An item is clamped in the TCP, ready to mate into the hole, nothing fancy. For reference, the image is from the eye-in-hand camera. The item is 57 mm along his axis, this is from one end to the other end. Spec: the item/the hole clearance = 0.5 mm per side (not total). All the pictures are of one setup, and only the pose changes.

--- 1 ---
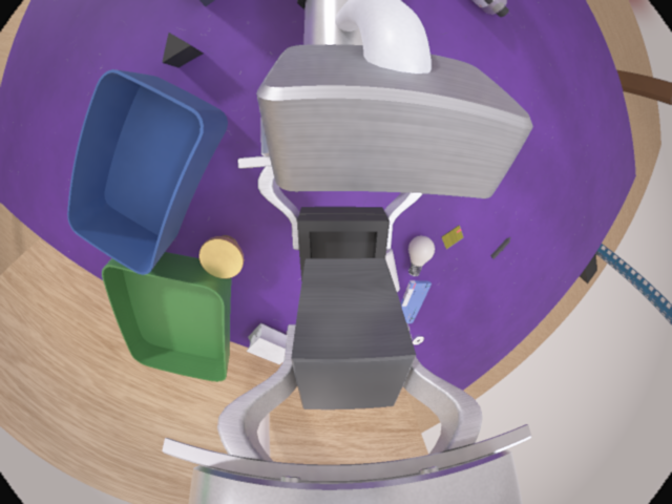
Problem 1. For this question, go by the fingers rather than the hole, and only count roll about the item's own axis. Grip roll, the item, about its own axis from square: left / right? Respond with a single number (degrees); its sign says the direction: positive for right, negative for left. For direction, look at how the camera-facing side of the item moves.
0

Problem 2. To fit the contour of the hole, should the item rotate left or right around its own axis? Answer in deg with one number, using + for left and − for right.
0

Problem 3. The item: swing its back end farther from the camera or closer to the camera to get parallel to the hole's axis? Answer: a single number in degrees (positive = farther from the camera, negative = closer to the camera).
0
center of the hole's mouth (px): (342, 260)
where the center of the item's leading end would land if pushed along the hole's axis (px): (342, 260)

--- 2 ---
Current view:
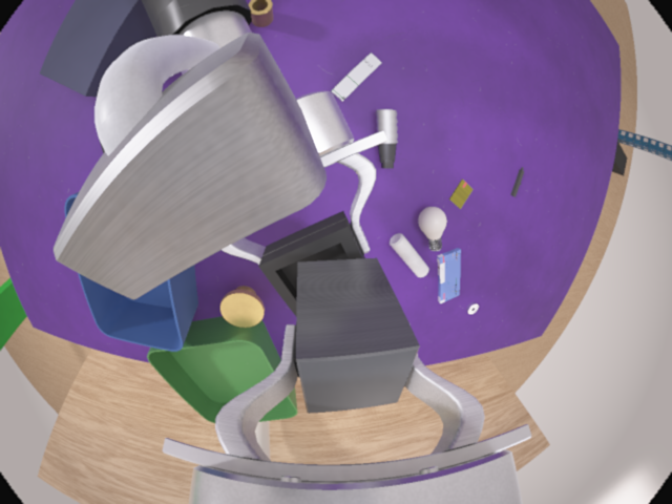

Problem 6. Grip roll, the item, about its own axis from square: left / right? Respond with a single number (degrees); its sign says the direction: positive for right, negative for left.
0

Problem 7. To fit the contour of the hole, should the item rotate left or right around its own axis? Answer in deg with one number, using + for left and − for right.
25

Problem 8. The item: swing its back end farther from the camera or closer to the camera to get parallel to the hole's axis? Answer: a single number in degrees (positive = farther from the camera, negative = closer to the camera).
1
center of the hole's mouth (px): (322, 284)
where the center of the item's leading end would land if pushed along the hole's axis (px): (336, 278)

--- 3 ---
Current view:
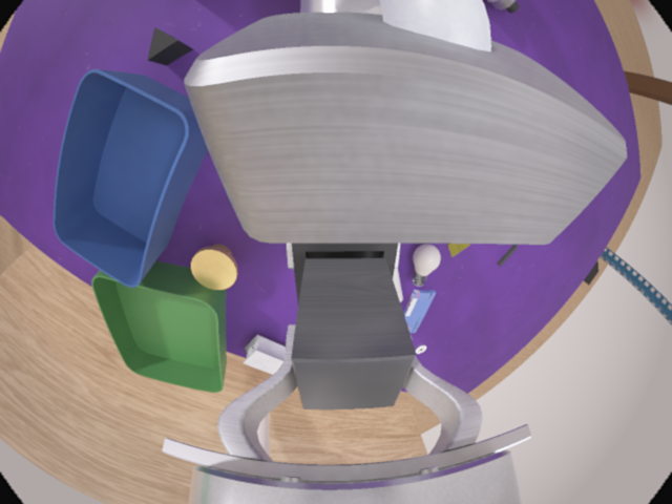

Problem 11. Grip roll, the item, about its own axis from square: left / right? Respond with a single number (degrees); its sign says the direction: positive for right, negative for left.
0

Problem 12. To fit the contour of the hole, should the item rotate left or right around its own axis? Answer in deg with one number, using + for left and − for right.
0

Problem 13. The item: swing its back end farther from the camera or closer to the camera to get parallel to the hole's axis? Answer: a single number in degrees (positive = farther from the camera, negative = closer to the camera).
0
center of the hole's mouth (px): (344, 282)
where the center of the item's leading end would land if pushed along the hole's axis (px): (344, 282)

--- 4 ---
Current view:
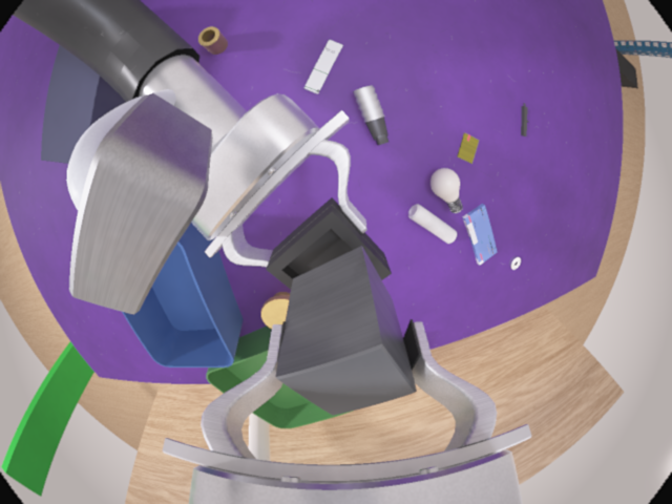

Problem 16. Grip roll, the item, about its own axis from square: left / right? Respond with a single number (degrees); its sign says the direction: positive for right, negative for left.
-30

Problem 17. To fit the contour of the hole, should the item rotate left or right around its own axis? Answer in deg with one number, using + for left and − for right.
13

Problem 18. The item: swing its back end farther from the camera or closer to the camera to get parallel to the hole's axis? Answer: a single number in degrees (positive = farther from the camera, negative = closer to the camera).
0
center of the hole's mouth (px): (329, 272)
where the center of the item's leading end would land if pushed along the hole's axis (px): (343, 269)

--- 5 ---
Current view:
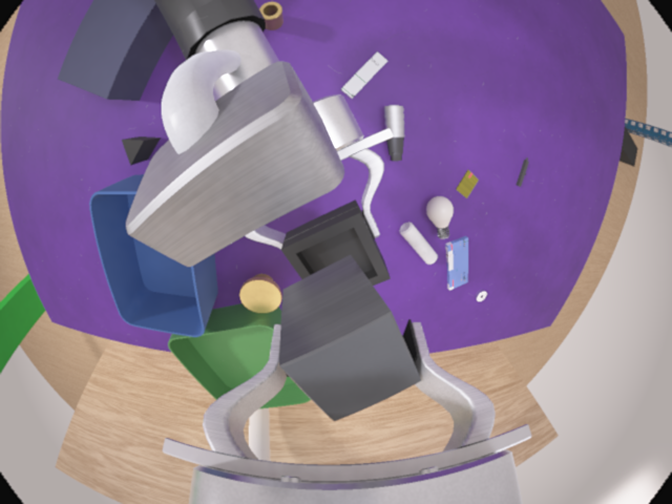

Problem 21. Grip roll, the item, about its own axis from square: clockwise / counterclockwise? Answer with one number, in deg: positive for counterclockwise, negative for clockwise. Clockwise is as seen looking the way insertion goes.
26

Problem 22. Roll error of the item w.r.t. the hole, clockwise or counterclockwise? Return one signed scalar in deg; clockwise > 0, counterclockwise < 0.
2

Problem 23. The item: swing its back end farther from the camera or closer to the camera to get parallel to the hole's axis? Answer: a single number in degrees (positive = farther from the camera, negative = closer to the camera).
14
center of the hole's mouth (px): (338, 265)
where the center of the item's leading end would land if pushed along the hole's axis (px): (332, 266)

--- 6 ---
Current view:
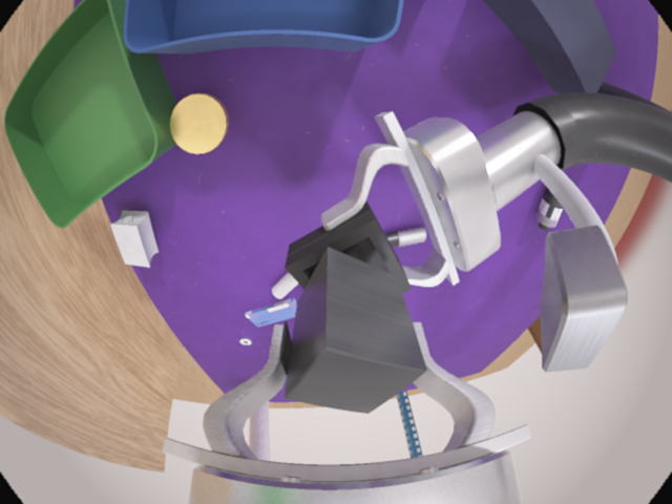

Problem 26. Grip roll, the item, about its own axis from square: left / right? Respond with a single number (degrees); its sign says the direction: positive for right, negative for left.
26

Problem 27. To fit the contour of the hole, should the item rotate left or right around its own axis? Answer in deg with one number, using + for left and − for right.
-33

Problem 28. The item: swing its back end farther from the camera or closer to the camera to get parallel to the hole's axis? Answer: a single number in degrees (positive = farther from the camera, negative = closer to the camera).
3
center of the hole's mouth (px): (352, 279)
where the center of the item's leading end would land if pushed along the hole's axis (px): (344, 279)

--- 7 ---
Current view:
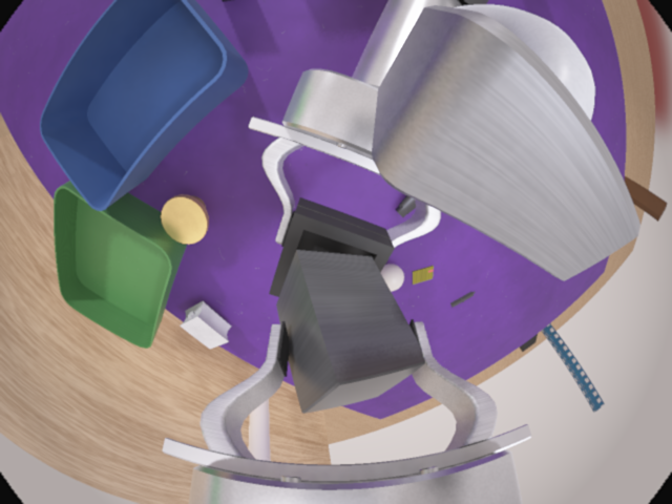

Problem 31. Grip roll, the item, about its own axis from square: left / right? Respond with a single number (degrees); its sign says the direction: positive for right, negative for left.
23

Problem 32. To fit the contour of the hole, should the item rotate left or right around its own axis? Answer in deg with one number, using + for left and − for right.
-1

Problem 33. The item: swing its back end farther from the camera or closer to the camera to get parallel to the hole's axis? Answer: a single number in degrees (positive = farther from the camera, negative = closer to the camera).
-14
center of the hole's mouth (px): (327, 273)
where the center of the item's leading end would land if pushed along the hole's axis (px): (322, 270)

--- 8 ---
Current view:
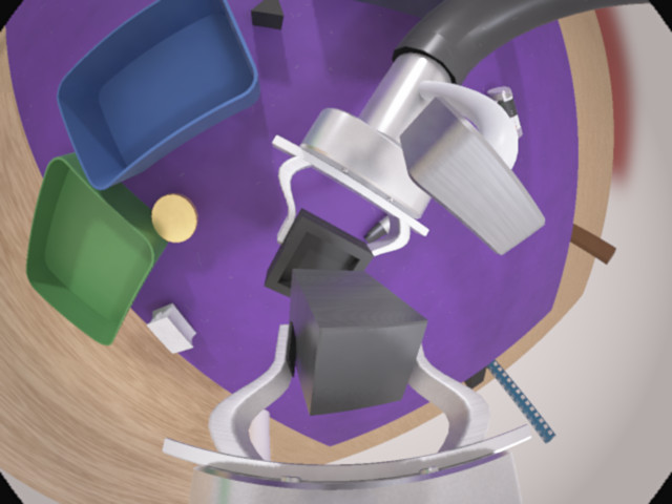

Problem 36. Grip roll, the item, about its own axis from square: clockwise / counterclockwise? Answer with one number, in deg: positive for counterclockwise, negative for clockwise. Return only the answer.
-7

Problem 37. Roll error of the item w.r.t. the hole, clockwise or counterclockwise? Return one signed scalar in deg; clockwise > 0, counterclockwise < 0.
-22

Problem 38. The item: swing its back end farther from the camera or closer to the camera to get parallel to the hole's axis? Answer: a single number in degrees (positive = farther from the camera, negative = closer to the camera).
7
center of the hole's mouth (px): (318, 271)
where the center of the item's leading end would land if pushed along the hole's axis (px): (320, 275)
